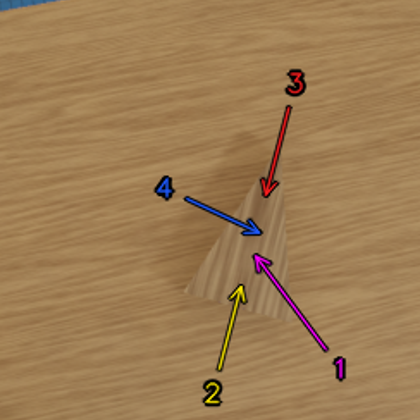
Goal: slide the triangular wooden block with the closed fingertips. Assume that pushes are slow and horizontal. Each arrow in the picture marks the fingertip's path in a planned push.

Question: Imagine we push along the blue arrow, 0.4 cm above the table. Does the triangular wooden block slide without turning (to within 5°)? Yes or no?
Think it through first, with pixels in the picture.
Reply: The push goes from (186, 198) to (259, 232).
In the picture, it goes mostly right.
The center of mass is at (250, 252).
The push's line passes above the center of mass.
Pushing right, above the center of mass, turns it clockwise.
Answer: No
